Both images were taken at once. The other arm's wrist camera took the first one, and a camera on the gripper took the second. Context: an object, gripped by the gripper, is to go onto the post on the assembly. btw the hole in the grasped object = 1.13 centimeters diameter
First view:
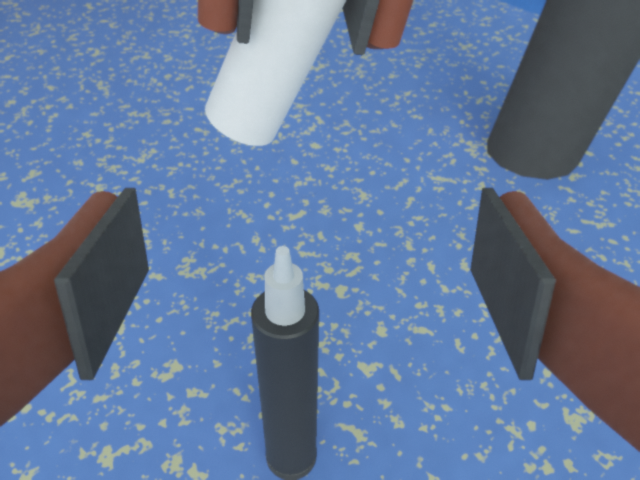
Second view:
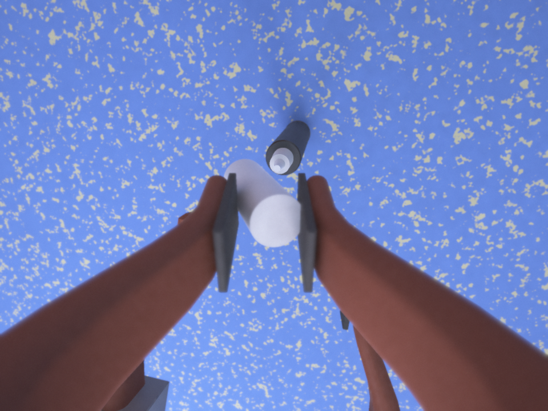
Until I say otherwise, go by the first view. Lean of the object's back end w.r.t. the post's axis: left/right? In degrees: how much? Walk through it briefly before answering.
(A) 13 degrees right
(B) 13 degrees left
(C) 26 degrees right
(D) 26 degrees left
Leading end at (240, 122)
20 mm back along its center line: (282, 32)
If it were straight, that would be at (230, 22)
The difference has a component of 50.6 px right
At about 5.76 px/mm, that's 50.6 / 5.76 = 8.8 mm
Its back end leans asin(8.8 / 20) = 26° that way, so its leading end points left
Final answer: C
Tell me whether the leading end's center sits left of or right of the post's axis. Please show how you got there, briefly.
Leading end at (240, 122), post at (282, 250)
Gap along the axis ≈ 32.5 mm
Pushed straight on, it lands at (251, 241)
Its miss has a component of 30.4 px left
Scale that way ≈ 4.29 px/mm
Offset = 30.4 / 4.29 = 7.1 mm
Final answer: left
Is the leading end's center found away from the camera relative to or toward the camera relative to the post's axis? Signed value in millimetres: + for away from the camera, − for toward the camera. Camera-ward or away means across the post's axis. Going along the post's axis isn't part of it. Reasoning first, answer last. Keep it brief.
The first view: leading end at (240, 122), post at (282, 250)
The second view: leading end at (243, 179), post at (277, 168)
Let g be the gap along the axis, d the offset away from the first view's camera, and s the offset to the right in the first view
s ≈ -7.1 mm
In the first view it looks 25.6 mm out along the axis: 0.71 g + 0.7 d + 0.03 s = 25.6
In the second view it looks 9.0 mm out along the axis: 0.28 g - 0.85 d - 0.46 s = 9.0
Solving: g = 32.5 mm, d = 3.9 mm
Final answer: 3.9
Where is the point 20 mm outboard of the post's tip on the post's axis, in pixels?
(279, 182)
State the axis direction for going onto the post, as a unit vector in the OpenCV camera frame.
[-0.01, 0.72, 0.69]
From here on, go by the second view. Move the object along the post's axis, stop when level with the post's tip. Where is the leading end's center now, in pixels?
(261, 159)
